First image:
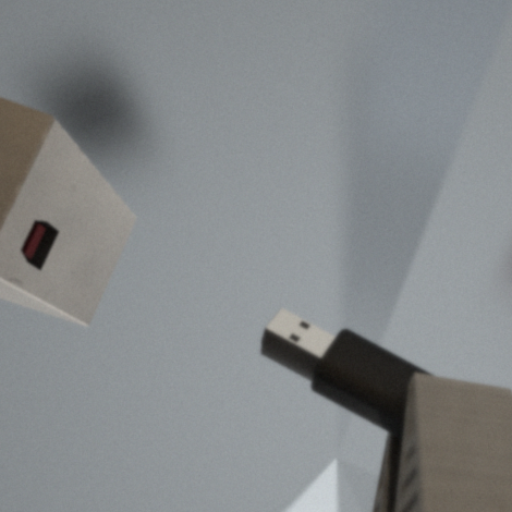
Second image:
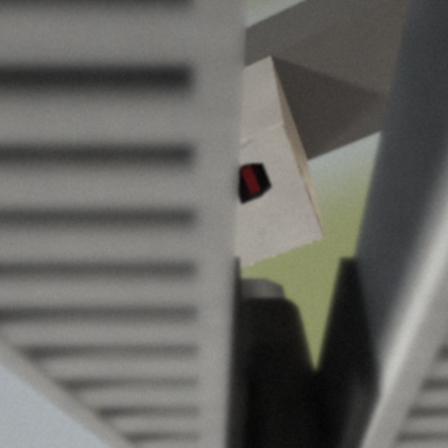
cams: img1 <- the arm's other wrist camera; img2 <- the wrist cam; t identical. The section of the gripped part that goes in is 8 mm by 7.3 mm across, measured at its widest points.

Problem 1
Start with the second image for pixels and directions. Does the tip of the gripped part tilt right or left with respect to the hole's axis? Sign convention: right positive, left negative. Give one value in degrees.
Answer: -1.3
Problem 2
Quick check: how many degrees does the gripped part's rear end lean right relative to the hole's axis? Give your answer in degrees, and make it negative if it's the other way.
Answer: +1.3
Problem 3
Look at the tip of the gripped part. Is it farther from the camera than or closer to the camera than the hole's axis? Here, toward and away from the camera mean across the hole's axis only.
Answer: closer
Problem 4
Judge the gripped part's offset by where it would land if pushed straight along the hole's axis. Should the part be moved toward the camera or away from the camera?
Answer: away from the camera
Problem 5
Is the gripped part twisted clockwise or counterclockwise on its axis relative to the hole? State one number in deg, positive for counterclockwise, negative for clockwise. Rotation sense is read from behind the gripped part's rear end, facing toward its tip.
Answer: -23.8
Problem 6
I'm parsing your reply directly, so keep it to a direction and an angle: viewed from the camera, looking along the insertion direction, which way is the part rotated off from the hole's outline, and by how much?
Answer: clockwise 23.8°
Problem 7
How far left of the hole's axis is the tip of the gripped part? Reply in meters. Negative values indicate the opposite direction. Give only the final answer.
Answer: +0.0004
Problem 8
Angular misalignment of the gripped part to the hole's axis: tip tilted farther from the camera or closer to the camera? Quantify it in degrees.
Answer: farther, 11.5°
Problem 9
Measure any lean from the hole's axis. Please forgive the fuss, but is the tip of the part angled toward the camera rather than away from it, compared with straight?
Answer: No
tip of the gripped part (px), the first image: (271, 328)
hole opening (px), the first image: (39, 243)
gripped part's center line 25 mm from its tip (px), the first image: (387, 390)
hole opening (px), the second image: (250, 181)
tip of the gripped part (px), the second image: (259, 300)
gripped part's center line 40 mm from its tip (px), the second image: (280, 442)
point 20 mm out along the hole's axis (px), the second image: (255, 230)
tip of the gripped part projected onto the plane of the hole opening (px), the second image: (248, 177)
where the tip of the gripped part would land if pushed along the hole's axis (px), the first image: (36, 249)
